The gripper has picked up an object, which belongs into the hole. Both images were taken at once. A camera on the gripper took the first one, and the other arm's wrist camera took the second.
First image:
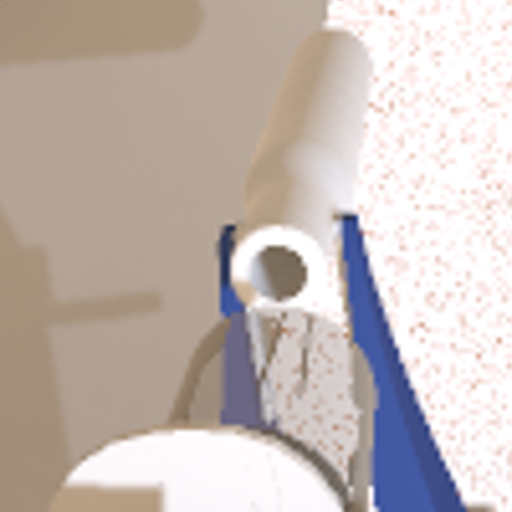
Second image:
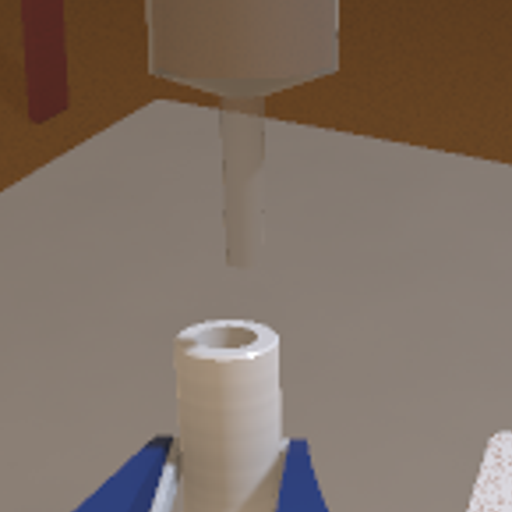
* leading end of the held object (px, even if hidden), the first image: [295, 322]
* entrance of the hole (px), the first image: [277, 273]
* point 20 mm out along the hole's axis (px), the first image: [263, 329]
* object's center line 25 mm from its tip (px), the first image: [279, 398]
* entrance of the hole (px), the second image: [226, 337]
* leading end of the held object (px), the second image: [244, 263]
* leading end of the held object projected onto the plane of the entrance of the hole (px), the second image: [246, 346]
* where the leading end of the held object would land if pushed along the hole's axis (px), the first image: [301, 292]
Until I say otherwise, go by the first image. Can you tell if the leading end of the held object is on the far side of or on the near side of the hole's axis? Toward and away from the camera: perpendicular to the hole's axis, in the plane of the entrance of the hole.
far side
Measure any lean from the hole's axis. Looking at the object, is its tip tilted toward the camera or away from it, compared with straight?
away
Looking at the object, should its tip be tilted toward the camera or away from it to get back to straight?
toward
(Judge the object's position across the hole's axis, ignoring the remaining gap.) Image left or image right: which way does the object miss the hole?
Image right
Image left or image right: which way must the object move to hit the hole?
Image left
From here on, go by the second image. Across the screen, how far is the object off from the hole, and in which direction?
3 mm to the right
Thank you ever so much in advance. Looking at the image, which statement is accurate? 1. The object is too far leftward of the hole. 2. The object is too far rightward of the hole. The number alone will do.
2
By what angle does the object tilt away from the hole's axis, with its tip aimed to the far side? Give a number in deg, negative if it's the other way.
-2
